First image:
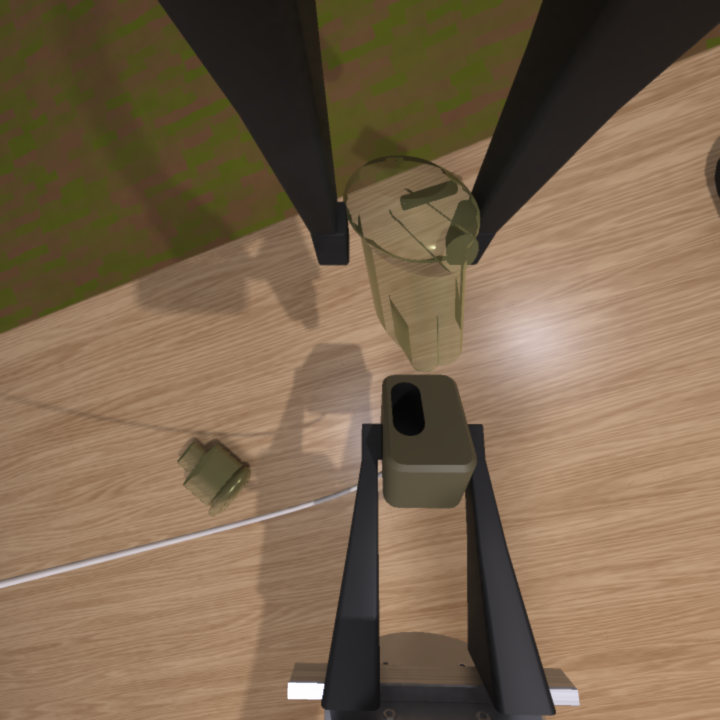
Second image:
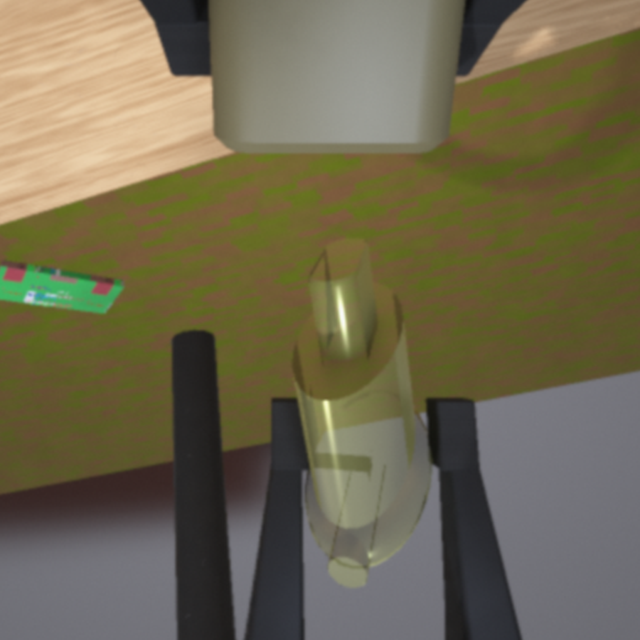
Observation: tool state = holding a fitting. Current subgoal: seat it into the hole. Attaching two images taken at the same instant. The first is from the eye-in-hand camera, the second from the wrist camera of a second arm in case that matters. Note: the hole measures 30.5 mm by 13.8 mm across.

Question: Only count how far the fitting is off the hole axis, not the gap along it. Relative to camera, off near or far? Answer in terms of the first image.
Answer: Far
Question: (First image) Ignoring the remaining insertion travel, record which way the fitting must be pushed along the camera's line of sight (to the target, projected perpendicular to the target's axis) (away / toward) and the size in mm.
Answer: Toward, 4 mm
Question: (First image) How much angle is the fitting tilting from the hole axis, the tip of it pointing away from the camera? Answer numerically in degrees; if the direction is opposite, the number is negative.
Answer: 5.7
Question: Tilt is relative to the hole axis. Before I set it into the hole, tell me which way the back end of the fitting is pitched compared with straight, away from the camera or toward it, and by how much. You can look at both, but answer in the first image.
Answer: Toward the camera by 5.7°
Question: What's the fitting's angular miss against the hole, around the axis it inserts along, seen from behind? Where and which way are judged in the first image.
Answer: 17.6 degrees counterclockwise
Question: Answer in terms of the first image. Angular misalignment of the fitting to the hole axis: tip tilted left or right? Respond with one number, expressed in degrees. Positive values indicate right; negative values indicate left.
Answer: 9.0
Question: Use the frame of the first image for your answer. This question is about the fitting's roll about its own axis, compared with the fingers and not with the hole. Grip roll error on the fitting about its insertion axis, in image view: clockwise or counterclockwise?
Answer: counterclockwise
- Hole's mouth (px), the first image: (407, 407)
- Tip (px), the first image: (416, 349)
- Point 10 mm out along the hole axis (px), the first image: (409, 392)
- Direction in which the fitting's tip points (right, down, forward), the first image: [0.19, 0.68, 0.71]
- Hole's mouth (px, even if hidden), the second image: (355, 121)
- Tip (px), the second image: (339, 257)
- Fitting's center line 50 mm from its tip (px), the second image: (366, 444)
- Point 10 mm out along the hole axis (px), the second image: (352, 170)
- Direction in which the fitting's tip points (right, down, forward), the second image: [-0.17, -0.94, -0.29]
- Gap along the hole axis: 31 mm
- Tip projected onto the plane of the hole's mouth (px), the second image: (346, 117)
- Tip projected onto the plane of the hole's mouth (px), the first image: (409, 400)
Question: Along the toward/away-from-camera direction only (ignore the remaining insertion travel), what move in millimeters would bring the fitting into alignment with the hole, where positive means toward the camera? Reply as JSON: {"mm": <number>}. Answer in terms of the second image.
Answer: {"mm": 4}
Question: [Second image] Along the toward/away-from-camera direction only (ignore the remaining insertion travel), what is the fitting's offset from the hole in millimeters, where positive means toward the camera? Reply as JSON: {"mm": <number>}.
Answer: {"mm": -4}
